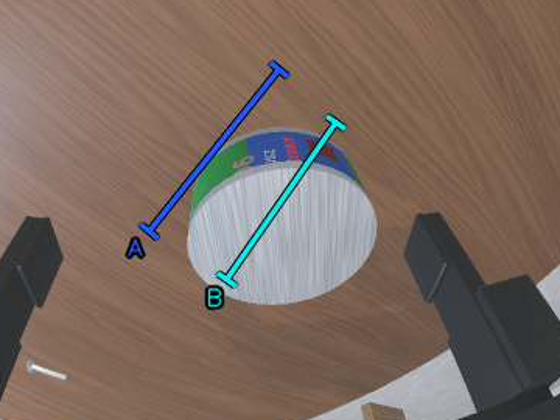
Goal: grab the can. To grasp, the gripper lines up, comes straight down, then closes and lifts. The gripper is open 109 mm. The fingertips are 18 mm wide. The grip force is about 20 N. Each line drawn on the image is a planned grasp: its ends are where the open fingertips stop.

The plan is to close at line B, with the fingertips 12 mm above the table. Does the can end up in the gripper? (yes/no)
yes
